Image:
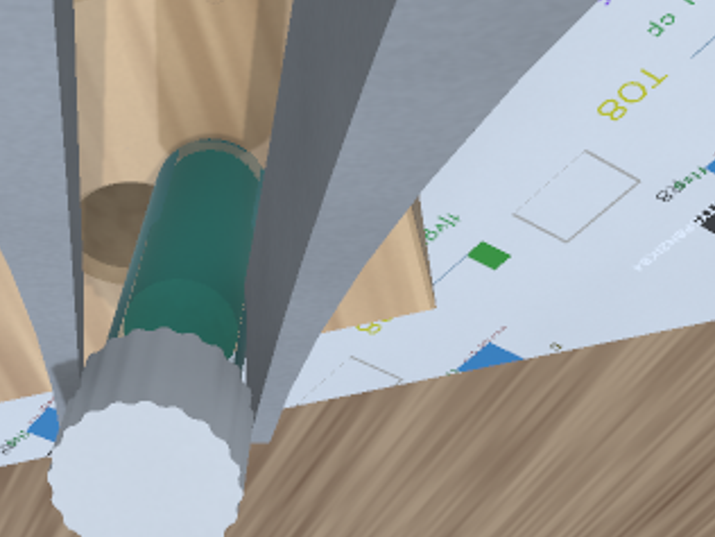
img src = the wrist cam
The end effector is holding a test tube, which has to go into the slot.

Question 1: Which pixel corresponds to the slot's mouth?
[130, 234]

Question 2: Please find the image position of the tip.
[213, 190]

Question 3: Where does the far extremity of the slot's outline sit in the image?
[132, 276]

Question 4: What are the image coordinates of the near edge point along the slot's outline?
[127, 190]

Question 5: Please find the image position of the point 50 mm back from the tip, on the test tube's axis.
[164, 399]

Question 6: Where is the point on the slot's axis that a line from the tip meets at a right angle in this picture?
[130, 257]

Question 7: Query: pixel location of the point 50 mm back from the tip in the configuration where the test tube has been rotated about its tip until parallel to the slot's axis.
[229, 527]

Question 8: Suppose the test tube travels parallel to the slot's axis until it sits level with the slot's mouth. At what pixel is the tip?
[212, 167]

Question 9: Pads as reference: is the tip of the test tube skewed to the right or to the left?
Right

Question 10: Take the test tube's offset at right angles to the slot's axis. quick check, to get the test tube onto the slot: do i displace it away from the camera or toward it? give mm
away from the camera, 11.0 mm

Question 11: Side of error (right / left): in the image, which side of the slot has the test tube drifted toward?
Right

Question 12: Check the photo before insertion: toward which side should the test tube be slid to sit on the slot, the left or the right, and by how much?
The left, 10.5 mm

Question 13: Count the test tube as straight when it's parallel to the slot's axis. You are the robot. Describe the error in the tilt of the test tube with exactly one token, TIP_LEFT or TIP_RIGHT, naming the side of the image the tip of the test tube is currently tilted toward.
TIP_RIGHT

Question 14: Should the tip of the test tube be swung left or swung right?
It should be swung left.

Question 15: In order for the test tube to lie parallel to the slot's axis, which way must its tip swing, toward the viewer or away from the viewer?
Toward

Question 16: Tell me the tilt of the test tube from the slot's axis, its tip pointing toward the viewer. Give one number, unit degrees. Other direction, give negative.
-20
